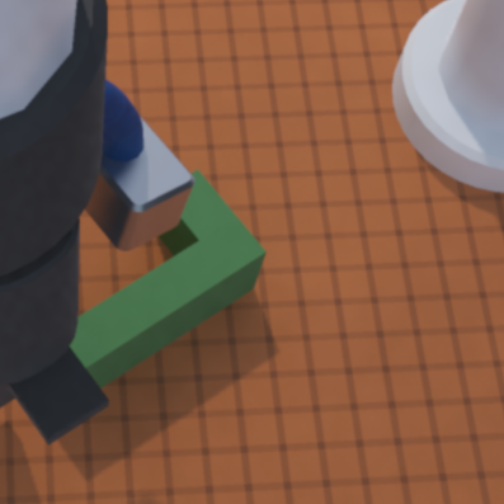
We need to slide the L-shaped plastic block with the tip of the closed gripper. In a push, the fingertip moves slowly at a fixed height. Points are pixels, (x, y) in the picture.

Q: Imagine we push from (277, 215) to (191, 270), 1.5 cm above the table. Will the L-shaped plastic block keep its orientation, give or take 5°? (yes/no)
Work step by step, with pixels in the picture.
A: In the picture, it goes mostly left.
The center of mass is at (163, 292).
The push's line passes through the center of mass.
Pushing left, through the center of mass, slides it with almost no turn.
Answer: yes
